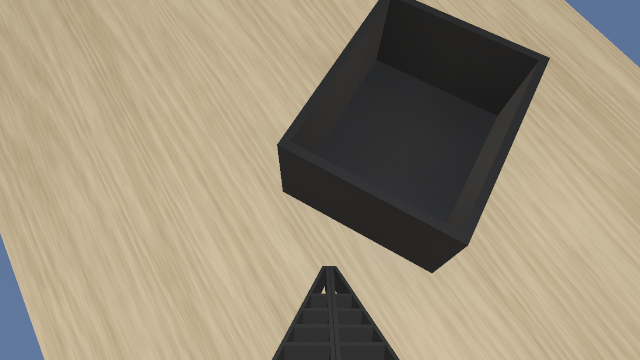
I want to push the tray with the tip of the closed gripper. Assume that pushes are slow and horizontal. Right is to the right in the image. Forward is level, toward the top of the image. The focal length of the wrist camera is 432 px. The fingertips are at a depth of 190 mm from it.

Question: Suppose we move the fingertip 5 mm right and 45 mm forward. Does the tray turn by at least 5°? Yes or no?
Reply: Yes

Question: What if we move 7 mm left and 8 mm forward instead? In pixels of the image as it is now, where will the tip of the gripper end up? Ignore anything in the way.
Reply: (314, 258)

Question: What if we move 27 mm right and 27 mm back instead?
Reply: (393, 341)
